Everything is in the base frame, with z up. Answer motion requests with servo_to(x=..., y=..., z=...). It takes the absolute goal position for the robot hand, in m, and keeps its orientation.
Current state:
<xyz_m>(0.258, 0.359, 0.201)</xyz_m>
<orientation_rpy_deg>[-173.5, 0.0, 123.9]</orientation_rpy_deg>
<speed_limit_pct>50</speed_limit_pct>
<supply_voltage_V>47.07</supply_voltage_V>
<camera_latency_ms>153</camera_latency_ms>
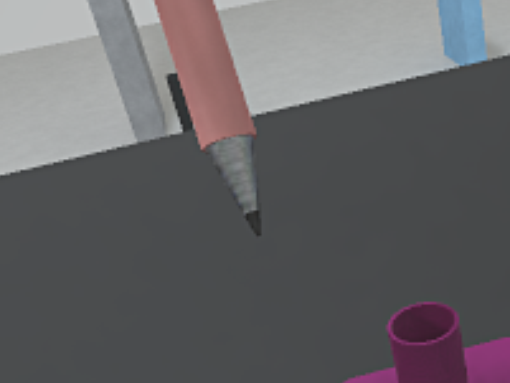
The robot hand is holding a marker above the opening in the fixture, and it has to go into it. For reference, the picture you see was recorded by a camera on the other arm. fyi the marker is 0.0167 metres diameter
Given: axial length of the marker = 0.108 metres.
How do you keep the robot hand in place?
servo_to(x=0.258, y=0.359, z=0.201)
